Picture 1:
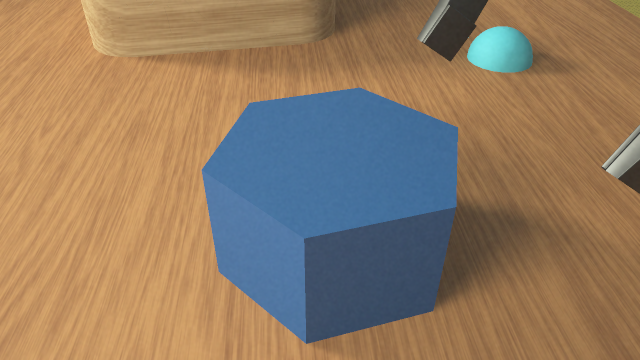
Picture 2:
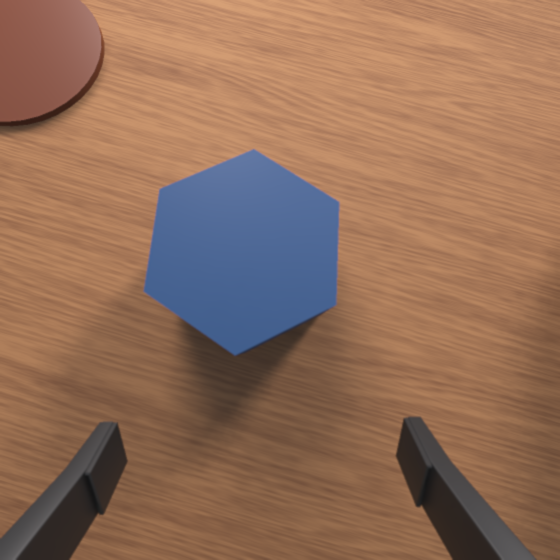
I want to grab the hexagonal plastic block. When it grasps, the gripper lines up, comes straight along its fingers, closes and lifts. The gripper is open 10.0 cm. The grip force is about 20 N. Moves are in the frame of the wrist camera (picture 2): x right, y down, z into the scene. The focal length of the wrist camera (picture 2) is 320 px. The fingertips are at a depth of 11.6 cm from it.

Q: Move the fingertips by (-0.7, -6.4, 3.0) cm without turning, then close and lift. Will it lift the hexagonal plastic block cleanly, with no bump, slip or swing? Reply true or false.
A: true
